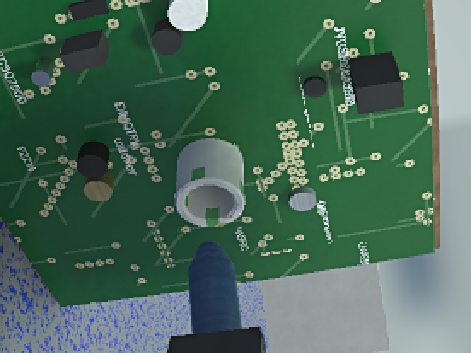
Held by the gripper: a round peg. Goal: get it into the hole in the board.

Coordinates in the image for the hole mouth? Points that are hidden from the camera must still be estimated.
[209, 205]

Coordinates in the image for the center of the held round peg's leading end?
[209, 247]

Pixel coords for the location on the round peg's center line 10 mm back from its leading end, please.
[214, 298]

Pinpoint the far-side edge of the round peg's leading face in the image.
[209, 253]

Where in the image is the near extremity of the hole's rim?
[210, 187]

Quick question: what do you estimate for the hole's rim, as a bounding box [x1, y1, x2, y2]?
[185, 187, 234, 221]

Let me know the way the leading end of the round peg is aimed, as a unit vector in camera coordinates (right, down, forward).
[-0.09, -0.77, 0.63]

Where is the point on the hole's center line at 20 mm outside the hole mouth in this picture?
[207, 293]

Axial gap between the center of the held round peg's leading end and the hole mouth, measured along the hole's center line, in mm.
11.6 mm

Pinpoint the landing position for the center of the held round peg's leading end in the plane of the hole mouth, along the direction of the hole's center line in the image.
[210, 197]

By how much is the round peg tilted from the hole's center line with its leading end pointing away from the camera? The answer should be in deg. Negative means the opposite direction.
-6.1

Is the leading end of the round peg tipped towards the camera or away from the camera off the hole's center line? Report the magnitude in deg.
Towards, 6.1°

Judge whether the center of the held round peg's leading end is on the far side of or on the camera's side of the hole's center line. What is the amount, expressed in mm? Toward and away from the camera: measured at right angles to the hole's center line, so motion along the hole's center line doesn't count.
Camera's side, 1.8 mm

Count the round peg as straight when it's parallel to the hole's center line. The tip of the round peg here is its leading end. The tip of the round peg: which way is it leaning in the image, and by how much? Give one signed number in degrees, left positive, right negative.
5.2°

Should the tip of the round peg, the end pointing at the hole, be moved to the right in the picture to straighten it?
Yes
